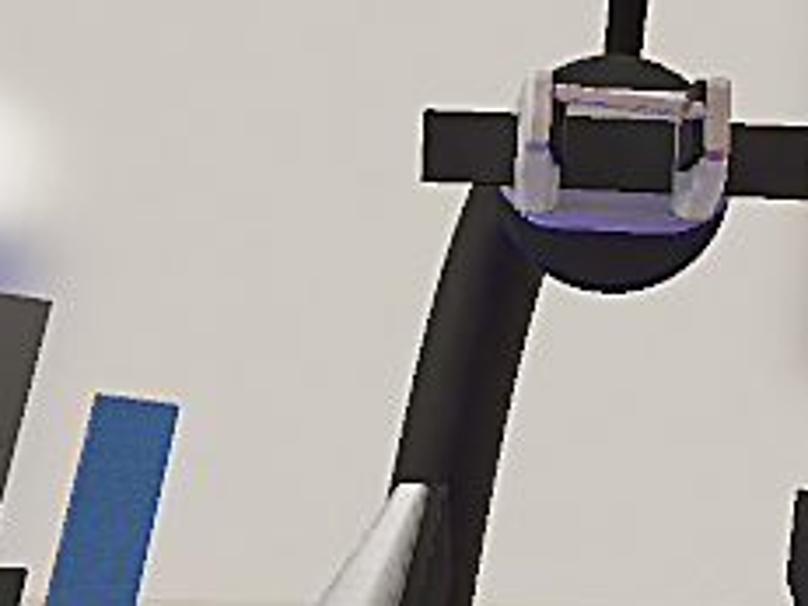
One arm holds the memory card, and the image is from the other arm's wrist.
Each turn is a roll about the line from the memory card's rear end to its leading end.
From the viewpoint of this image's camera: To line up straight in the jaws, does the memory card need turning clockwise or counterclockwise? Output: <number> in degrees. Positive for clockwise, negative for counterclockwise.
-5
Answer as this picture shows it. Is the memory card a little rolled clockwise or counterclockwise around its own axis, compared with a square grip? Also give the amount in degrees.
clockwise, 5 degrees
